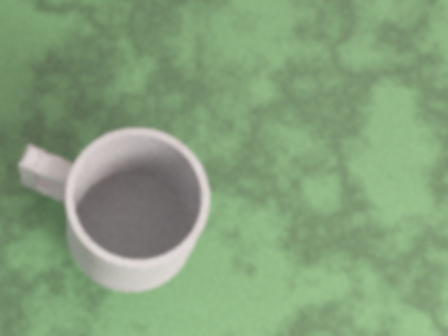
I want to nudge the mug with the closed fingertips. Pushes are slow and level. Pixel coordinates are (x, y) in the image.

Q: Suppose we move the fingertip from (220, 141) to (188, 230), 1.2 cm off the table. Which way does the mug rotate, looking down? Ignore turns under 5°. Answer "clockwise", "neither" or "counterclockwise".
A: clockwise
